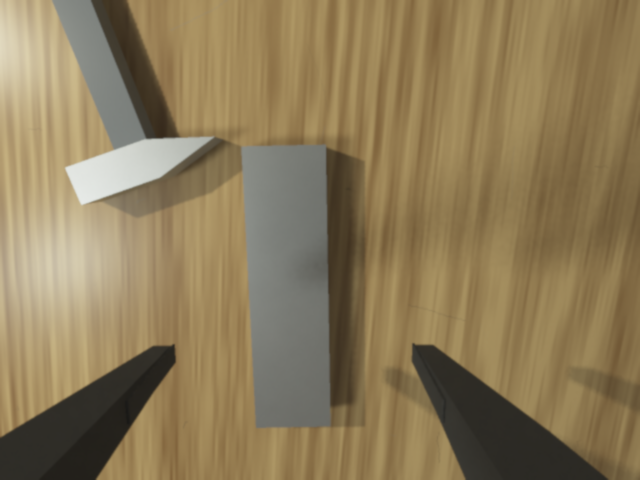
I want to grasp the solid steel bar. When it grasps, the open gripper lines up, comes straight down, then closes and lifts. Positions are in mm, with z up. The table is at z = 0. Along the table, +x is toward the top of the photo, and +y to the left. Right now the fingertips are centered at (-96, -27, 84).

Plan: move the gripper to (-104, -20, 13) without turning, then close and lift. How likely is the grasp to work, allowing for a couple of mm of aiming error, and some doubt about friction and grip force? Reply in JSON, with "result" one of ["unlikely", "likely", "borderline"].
{"result": "borderline"}

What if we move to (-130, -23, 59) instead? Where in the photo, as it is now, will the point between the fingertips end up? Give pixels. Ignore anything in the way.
(288, 395)

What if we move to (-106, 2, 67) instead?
(231, 357)

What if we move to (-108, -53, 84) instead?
(359, 380)

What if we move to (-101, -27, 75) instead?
(295, 353)

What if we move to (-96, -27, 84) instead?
(293, 351)

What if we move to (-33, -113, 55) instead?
(492, 187)

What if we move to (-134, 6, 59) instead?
(227, 403)
